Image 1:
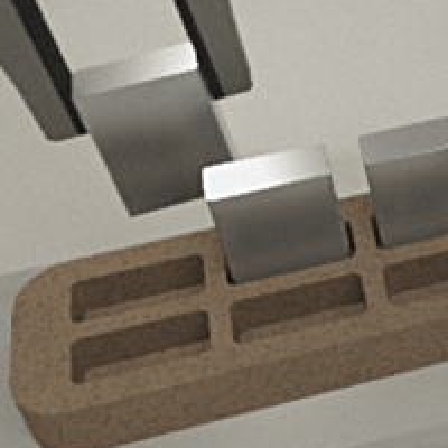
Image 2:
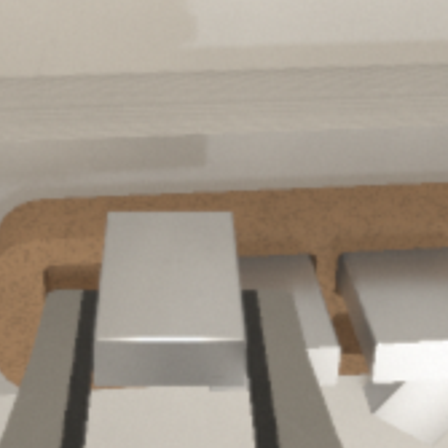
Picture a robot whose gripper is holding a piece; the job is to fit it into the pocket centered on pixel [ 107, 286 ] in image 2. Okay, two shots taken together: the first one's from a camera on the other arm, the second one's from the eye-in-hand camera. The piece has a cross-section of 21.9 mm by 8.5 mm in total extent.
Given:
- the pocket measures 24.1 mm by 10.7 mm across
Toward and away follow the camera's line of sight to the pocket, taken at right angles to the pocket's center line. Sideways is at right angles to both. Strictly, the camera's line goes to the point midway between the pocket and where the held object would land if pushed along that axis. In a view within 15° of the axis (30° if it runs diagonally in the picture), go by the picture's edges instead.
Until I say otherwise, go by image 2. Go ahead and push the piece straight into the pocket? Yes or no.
No. Swing the piece's back end 4° to the right, pivoting on its leading end. Move the piece 11.8 mm to the left and 16.7 mm away from the viewer. Then guide it straight in.
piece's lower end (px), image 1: [186, 188]
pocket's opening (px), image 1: [138, 287]
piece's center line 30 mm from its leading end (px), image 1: [133, 69]
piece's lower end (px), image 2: [169, 231]
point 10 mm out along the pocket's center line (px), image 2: [107, 326]
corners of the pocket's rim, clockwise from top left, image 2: [42, 266], [171, 260], [171, 305], [45, 311]
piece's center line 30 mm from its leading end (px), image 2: [169, 364]
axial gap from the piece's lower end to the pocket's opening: 6.5 mm
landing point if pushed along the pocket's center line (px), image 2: [167, 208]
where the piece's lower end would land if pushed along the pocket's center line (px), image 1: [194, 211]
